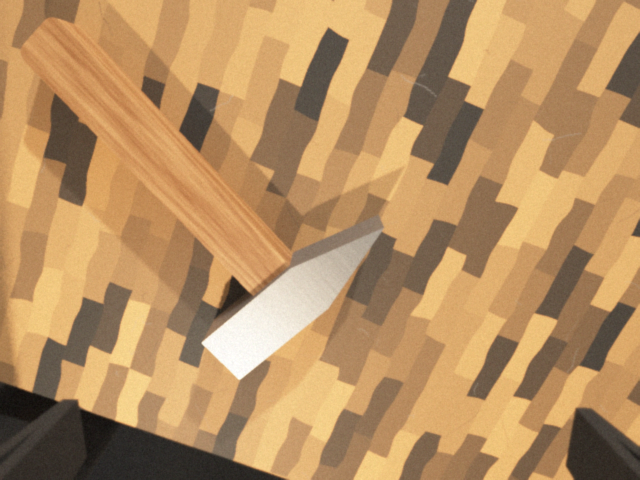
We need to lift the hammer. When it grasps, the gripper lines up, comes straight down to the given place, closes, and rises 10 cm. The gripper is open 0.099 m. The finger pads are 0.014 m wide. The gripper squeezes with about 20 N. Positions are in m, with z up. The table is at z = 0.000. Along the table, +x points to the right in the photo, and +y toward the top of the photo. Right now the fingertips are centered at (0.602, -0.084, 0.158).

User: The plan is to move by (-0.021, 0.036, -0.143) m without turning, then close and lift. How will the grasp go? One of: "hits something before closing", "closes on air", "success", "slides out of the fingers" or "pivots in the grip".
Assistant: hits something before closing

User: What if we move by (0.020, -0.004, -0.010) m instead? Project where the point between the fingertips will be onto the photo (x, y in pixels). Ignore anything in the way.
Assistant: (413, 422)

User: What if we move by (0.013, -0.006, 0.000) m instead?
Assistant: (389, 456)

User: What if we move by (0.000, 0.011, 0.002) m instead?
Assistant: (325, 391)

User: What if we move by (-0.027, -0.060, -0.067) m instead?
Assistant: (253, 451)
